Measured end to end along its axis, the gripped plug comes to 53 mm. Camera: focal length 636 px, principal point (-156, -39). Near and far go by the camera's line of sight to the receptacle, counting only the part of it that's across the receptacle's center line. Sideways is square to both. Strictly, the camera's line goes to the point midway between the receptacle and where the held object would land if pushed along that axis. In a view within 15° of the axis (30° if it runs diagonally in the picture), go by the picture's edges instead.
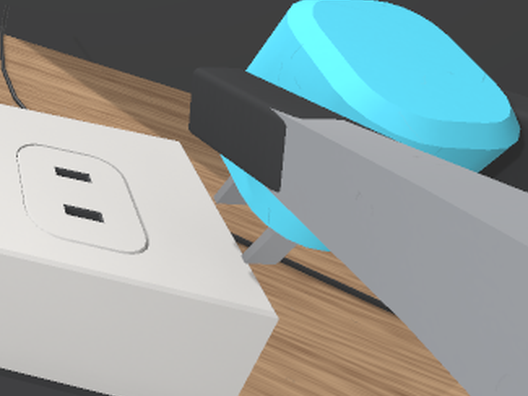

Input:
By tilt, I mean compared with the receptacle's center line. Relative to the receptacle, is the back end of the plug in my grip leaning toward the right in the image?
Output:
Yes

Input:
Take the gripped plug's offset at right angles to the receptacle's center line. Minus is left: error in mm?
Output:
30.3 mm

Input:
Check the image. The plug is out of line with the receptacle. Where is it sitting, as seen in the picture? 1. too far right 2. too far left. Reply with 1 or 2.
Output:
1

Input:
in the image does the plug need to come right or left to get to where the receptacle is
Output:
left

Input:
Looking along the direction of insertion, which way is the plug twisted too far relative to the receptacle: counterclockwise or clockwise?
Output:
counterclockwise

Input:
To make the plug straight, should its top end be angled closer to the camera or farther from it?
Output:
It should be angled farther from the camera.

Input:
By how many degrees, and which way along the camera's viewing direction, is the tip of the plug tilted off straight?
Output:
17° away from the camera

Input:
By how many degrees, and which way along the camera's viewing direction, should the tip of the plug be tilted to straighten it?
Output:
17° toward the camera
